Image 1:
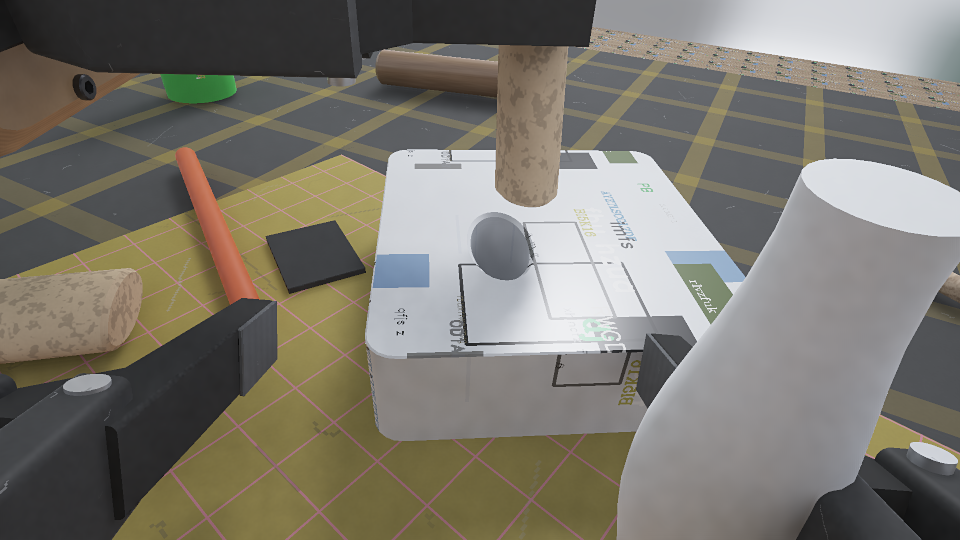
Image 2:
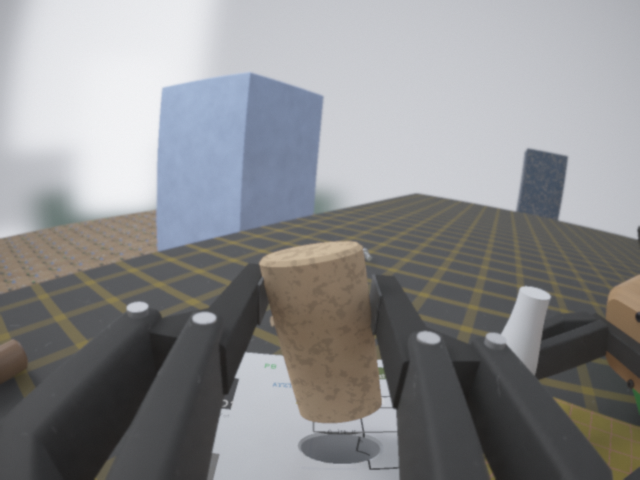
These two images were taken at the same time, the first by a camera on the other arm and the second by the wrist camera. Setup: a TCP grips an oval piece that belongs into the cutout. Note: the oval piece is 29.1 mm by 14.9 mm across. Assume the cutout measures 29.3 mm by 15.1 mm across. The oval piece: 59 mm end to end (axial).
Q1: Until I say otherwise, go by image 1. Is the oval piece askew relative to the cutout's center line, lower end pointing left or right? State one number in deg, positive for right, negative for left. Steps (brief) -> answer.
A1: Lower end at (525, 192)
30 mm back along its center line: (531, 60)
If it were straight, that would be at (538, 65)
The difference has a component of 7.1 px left
At about 4.64 px/mm, that's 7.1 / 4.64 = 1.5 mm
Its tail end leans asin(1.5 / 30) = 3° that way, so its lower end points right
So: 3
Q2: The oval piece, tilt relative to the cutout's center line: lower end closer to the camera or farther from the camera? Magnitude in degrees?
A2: 14° closer
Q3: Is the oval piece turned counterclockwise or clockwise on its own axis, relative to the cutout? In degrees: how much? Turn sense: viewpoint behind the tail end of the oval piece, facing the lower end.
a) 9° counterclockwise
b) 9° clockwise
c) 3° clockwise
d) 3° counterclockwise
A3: c
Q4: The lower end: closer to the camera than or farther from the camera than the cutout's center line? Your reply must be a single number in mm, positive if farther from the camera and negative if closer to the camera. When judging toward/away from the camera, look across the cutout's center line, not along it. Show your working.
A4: Image 1: lower end at (525, 192), cutout at (499, 243)
Image 2: lower end at (341, 410), cutout at (341, 447)
Let g be the gap along the axis, d the offset away from image 1's camera, and s the offset to the right in image 1
s ≈ 5.1 mm
In image 1 it looks 12.8 mm out along the axis: 0.83 g + 0.56 d - 0.01 s = 12.8
In image 2 it looks -2.2 mm across the axis (right is positive): -1.0 d - 0.02 s = -2.2
Solving: g = 14.1 mm, d = 2.1 mm
So: 2.1
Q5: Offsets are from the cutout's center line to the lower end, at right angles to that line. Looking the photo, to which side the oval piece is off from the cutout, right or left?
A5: Right
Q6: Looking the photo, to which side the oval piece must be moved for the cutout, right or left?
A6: Left
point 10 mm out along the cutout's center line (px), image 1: (502, 209)
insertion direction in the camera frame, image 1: [-0.04, 0.79, 0.61]
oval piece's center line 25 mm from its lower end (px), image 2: (329, 354)
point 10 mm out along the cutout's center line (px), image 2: (344, 428)
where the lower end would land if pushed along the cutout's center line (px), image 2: (337, 436)
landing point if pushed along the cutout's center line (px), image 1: (520, 240)
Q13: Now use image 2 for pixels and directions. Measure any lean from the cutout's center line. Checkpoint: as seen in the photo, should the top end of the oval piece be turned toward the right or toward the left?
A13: right
